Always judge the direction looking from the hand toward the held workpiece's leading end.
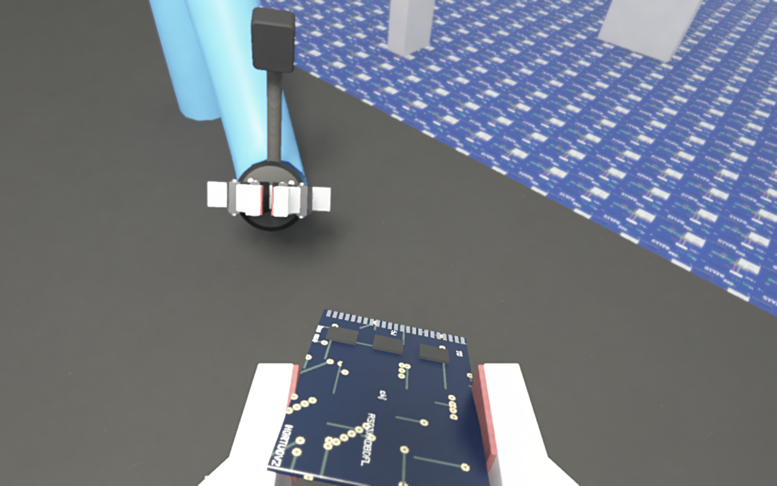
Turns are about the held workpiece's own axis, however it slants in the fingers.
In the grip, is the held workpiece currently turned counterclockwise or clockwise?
clockwise

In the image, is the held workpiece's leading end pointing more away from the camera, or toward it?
away
